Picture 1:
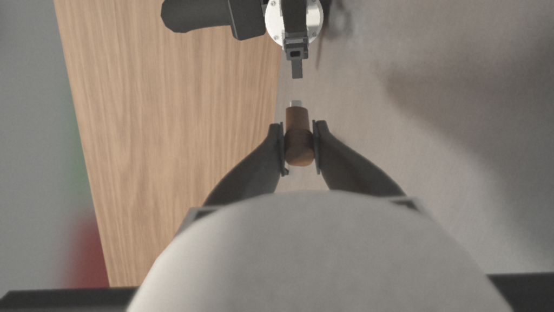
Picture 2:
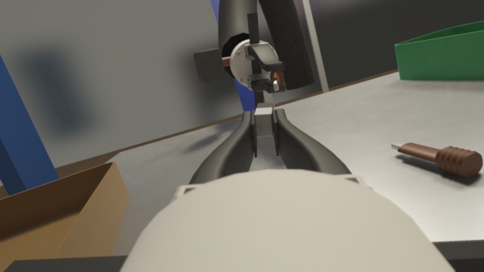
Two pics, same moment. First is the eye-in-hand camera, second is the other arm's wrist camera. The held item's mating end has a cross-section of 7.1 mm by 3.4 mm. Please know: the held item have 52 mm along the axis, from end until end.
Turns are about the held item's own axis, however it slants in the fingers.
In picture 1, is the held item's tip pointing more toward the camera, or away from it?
Away
